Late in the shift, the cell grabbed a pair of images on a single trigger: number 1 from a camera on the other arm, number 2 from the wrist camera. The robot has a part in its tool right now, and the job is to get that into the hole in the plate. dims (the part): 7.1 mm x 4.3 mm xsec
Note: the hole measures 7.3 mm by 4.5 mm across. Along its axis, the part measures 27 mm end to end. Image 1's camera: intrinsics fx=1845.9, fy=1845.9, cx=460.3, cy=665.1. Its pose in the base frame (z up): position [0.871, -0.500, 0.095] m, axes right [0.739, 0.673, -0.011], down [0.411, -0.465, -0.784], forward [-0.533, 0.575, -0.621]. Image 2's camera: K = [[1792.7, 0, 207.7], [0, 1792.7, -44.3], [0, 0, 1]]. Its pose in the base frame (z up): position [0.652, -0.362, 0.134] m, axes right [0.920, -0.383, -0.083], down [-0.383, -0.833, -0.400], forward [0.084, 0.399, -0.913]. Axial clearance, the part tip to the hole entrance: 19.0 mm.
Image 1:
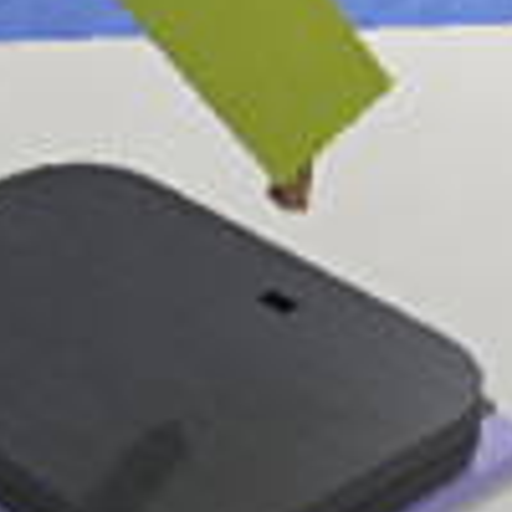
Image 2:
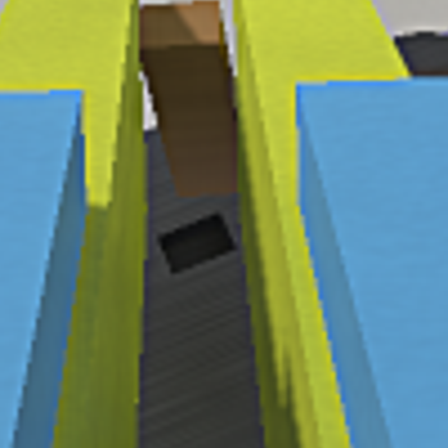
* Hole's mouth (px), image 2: (196,243)

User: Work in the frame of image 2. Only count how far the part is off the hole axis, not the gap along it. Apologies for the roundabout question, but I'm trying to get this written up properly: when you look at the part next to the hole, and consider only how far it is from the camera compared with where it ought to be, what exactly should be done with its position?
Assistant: Move it closer to the camera
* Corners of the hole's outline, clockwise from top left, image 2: (156,236), (220,211), (237,249), (172,275)

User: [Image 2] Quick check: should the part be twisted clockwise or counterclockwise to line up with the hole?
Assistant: counterclockwise

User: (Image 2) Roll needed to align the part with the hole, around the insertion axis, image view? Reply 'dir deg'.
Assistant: ccw 21

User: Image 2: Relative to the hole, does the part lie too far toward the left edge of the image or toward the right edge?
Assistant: It lies too far toward the right edge.

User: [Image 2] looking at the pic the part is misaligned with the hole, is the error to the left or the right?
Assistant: to the right

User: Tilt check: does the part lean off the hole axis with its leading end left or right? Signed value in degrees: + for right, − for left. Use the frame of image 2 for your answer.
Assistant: 6
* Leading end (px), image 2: (213,175)
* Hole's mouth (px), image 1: (278,302)
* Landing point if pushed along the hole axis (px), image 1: (288,306)
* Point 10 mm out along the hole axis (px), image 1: (277,249)
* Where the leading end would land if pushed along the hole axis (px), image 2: (213,232)

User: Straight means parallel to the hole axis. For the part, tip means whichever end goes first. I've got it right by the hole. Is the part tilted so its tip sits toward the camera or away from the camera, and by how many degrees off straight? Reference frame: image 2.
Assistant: Tip toward the camera, 10°

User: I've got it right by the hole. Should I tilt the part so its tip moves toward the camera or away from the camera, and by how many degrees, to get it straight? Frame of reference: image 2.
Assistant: Tip away from the camera, 10°
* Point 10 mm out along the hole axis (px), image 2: (195,214)
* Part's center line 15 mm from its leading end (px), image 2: (194,95)
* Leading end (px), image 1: (287,203)

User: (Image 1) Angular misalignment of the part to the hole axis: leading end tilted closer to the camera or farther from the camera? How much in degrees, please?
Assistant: Hard to tell from this view: probably between 22° closer and 11° farther. A closer look or another angle would help.
